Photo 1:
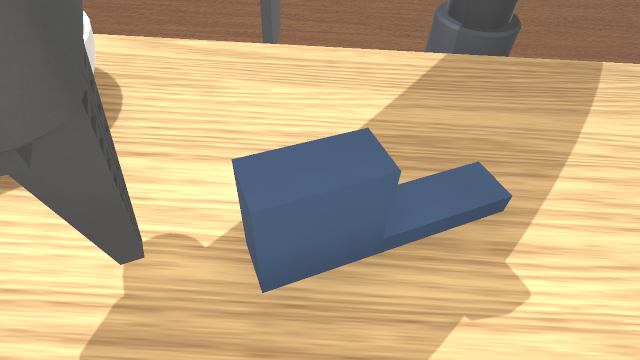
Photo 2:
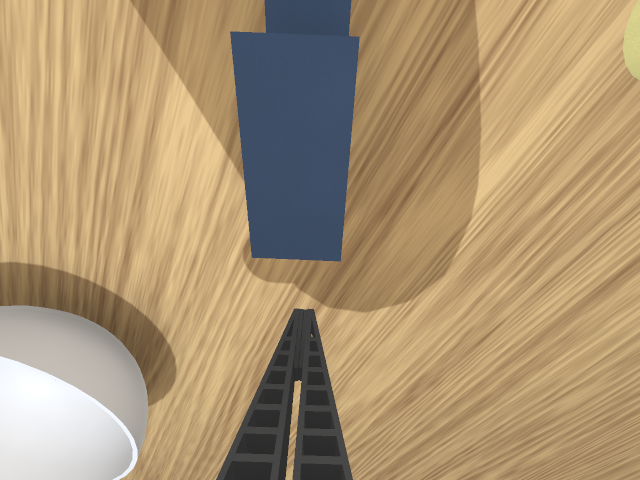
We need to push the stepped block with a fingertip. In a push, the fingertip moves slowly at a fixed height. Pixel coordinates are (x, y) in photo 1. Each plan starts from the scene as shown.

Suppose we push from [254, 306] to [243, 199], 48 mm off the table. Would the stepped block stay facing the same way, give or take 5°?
No.

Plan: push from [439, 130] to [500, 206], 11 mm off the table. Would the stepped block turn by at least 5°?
Yes

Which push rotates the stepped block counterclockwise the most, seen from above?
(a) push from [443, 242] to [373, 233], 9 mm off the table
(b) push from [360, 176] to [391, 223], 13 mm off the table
(a)
